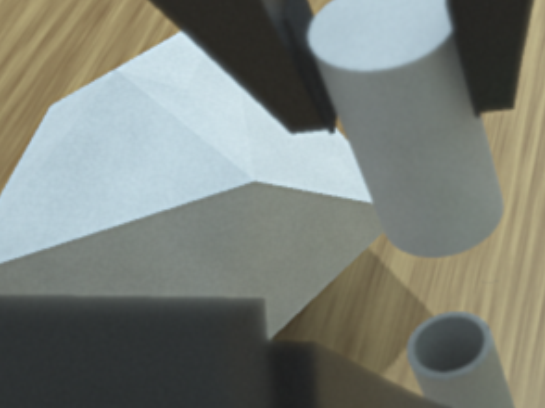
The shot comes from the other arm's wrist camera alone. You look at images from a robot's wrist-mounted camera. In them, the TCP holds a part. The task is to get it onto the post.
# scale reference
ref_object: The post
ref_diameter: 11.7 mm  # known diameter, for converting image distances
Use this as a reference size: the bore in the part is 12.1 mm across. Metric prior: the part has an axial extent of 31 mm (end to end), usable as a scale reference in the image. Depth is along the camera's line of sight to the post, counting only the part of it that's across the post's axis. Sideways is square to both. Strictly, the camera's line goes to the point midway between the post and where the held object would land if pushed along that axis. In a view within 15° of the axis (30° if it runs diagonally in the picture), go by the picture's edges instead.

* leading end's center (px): (443, 214)
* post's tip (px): (449, 343)
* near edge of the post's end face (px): (459, 375)
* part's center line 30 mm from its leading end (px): (383, 29)
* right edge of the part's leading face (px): (501, 196)
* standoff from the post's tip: 0.99 cm
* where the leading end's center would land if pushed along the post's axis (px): (459, 262)
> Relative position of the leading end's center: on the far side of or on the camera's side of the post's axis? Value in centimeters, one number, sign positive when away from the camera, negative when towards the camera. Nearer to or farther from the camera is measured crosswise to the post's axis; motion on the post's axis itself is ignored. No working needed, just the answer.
1.39
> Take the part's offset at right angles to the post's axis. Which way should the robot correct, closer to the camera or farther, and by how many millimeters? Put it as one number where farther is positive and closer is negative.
-13.9 mm
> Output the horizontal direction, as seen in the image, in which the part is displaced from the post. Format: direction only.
right
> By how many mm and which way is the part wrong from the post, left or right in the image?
4.9 mm right
